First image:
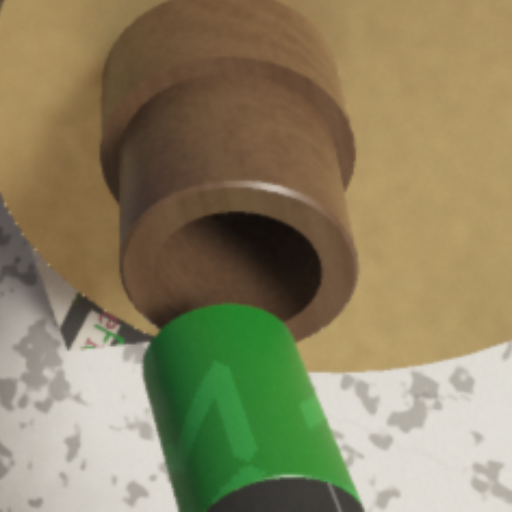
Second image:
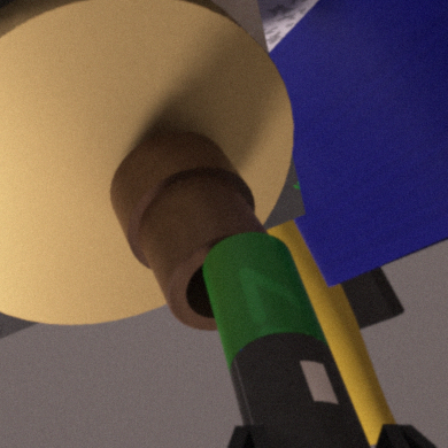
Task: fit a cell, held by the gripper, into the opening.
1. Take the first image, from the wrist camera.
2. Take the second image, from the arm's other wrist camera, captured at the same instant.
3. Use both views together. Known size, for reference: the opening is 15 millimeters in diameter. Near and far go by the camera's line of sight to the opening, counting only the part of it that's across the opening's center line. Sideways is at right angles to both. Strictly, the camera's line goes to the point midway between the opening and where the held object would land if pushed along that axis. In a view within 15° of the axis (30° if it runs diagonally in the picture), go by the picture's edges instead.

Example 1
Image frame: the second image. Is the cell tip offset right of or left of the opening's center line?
Right
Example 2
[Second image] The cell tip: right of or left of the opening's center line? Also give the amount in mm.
Right, 4.5 mm
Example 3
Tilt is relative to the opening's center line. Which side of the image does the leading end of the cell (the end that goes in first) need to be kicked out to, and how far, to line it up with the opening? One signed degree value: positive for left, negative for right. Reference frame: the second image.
11°
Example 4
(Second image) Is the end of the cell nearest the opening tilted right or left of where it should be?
right
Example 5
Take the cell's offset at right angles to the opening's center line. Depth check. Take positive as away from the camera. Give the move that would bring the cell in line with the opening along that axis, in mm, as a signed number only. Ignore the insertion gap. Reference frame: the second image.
+6.3
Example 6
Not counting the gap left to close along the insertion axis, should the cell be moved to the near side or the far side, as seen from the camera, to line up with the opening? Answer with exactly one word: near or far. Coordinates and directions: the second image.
far
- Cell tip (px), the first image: (217, 359)
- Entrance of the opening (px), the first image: (236, 273)
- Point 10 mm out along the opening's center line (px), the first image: (245, 356)
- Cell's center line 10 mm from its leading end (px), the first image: (246, 444)
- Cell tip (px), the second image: (246, 263)
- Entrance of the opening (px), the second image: (227, 285)
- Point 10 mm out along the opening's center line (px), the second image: (253, 330)
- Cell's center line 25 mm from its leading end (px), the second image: (293, 403)
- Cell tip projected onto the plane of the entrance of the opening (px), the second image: (237, 249)
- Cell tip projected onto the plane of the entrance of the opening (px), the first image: (215, 331)
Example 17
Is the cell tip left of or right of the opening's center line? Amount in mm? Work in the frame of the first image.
Left, 2.4 mm
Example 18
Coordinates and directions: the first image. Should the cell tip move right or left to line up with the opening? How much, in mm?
Right, 2.4 mm
